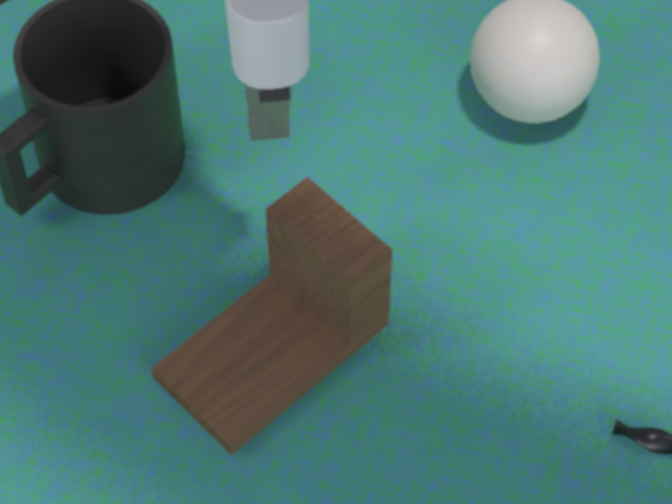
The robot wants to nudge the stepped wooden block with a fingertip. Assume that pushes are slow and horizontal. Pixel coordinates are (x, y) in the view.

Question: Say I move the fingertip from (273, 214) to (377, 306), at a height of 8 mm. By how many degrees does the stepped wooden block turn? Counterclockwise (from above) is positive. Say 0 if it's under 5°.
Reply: -59
